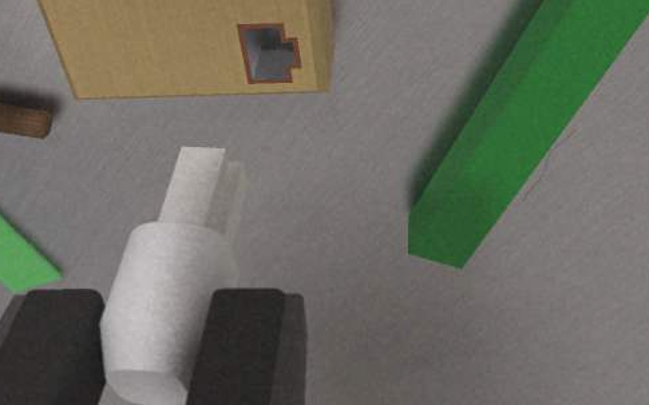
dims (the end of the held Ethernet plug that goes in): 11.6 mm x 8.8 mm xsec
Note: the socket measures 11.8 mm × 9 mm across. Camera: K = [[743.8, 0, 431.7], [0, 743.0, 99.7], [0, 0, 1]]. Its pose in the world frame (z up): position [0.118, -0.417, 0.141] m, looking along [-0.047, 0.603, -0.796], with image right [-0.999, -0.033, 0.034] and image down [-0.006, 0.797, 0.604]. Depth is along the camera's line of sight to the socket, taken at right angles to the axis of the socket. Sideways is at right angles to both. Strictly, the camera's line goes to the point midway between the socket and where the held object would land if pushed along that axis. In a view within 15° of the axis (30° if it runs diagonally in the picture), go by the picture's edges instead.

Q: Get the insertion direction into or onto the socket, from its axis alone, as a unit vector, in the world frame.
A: [0.00, 0.00, -1.00]
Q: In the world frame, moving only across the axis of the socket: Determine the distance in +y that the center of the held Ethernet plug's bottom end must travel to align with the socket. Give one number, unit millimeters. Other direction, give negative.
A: +1
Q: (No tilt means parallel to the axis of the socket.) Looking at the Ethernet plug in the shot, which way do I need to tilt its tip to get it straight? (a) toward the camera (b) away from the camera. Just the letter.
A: b
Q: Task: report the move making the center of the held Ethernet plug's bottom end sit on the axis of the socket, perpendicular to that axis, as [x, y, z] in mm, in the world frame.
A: [-3.6, 0.6, 0.0]
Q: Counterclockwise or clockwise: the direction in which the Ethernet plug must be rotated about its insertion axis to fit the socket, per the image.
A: counterclockwise
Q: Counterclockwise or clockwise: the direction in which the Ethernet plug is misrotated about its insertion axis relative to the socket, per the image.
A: clockwise
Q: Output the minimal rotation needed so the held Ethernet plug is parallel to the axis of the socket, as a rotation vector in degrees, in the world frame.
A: [11, -3, 0]
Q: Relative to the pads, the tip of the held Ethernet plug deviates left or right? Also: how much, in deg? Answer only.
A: Right, 3.2°
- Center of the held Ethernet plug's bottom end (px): [211, 169]
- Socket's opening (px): [265, 54]
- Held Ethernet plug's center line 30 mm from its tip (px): [158, 354]
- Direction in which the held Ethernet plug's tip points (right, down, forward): [0.03, -0.75, 0.66]
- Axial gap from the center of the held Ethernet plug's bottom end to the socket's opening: 33 mm
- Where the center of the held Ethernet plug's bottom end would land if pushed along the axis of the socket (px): [246, 51]
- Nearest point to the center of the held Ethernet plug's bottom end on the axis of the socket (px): [234, 171]
